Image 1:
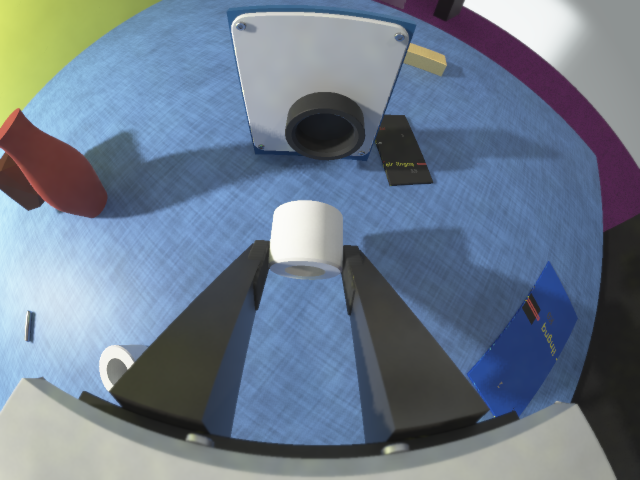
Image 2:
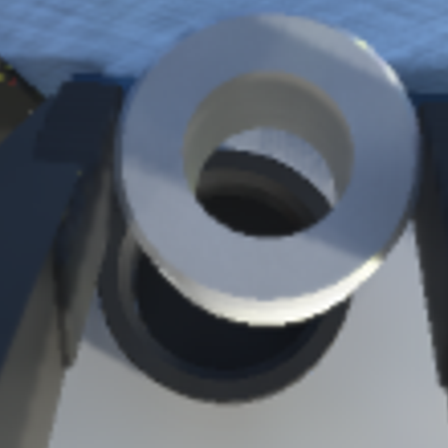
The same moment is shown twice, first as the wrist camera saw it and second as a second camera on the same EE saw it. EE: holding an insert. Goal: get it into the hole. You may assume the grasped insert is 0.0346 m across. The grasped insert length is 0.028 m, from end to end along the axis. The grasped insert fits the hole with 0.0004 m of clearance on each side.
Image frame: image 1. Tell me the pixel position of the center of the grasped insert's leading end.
(308, 218)
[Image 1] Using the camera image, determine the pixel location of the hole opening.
(324, 137)
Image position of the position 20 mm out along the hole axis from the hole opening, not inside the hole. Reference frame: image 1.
(323, 164)
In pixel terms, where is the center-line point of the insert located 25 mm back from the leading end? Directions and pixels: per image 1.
(305, 266)
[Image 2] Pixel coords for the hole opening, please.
(224, 273)
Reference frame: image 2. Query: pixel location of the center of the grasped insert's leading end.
(265, 196)
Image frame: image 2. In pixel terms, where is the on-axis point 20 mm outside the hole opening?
(221, 253)
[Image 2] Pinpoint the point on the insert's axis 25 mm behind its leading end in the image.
(267, 157)
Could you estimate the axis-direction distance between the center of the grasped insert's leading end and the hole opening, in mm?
52 mm
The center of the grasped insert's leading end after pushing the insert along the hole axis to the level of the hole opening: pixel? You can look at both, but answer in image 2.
(262, 261)
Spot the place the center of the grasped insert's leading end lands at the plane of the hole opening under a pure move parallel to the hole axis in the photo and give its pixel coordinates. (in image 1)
(313, 139)
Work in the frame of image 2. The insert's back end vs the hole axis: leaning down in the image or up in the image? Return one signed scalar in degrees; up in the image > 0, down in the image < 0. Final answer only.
-3
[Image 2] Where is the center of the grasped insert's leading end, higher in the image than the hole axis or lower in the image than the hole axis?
higher
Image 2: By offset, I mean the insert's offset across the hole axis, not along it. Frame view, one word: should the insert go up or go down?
down
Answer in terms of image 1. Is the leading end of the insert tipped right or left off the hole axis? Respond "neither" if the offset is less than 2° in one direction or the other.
neither
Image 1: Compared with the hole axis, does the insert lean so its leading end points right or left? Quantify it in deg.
0°
